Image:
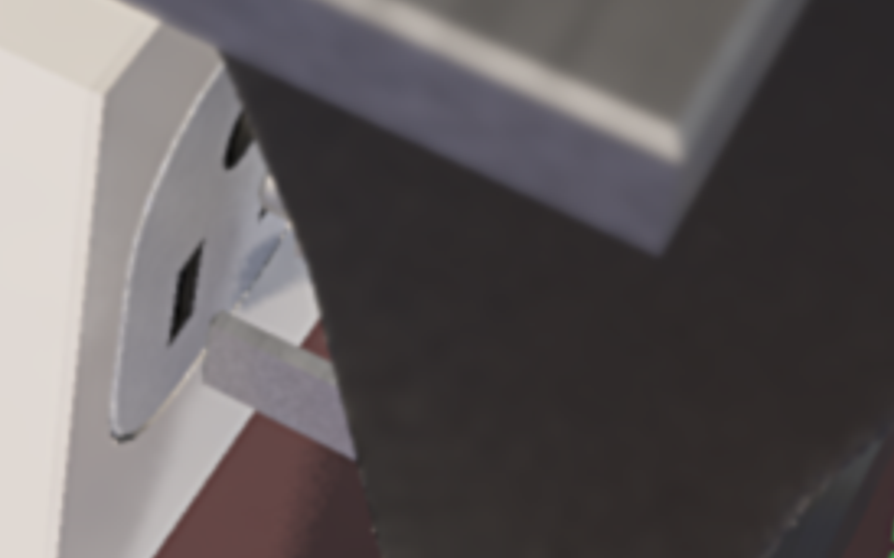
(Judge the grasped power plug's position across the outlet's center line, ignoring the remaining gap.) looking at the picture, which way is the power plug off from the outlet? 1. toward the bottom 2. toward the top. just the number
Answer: 1
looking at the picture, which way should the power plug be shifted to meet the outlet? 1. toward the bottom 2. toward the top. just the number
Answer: 2
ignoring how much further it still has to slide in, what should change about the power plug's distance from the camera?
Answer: make it farther
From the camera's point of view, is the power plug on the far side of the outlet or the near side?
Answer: The near side
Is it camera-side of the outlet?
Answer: Yes.
